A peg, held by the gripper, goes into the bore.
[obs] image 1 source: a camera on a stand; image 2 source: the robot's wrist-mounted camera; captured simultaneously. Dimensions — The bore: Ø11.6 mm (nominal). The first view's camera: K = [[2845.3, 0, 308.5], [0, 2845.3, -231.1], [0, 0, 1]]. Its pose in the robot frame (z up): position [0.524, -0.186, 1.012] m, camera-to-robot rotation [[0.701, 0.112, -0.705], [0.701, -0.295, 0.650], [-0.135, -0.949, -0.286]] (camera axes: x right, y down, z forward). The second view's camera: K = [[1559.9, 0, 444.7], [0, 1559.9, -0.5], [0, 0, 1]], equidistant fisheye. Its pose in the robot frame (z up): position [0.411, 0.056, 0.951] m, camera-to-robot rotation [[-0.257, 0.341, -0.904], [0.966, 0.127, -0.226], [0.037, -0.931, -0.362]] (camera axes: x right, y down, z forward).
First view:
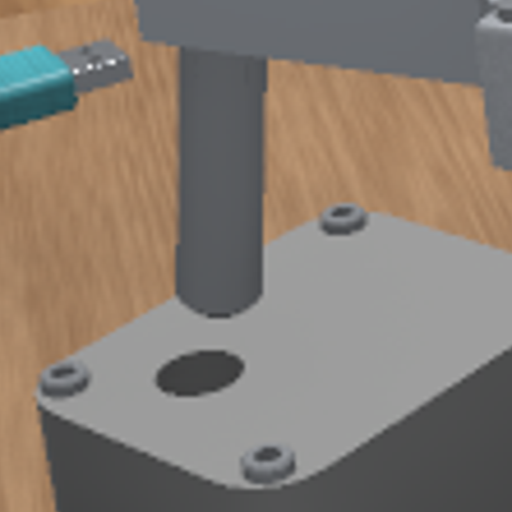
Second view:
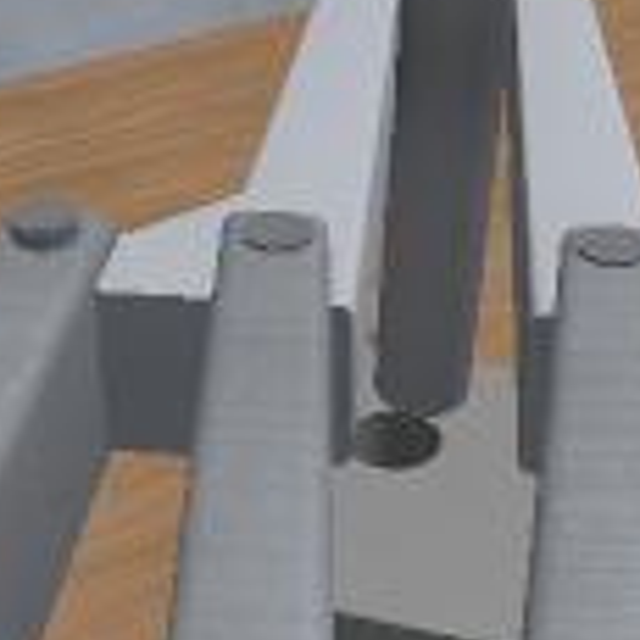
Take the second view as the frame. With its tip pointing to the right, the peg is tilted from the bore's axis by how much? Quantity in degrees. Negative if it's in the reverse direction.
-2
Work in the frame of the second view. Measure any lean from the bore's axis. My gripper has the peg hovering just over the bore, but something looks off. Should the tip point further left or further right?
Further right.
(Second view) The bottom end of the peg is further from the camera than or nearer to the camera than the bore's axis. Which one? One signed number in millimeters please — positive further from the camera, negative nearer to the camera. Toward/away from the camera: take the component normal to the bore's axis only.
-2.5
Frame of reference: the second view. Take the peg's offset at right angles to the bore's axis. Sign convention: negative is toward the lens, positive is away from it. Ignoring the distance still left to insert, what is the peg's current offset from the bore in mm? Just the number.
-2.5
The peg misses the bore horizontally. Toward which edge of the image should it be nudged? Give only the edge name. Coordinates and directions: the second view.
left
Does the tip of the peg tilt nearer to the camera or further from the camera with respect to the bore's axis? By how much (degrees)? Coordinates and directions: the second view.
9 degrees further
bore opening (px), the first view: (199, 373)
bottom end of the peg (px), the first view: (218, 301)
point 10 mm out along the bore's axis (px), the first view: (187, 302)
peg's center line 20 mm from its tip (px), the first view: (221, 160)
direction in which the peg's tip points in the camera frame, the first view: [-0.03, 0.94, 0.33]
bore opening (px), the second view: (393, 439)
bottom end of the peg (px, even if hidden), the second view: (420, 392)
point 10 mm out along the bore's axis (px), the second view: (394, 370)
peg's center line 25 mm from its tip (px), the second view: (436, 222)
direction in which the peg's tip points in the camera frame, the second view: [-0.08, 0.86, 0.51]
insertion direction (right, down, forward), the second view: [-0.04, 0.93, 0.36]
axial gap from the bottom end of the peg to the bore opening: 8.9 mm
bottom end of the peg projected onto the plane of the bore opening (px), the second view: (418, 453)
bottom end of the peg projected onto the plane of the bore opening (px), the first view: (228, 364)
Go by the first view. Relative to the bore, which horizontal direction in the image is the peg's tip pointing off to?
Left
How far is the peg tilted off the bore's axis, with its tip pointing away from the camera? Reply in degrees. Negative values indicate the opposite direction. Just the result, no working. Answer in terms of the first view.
4
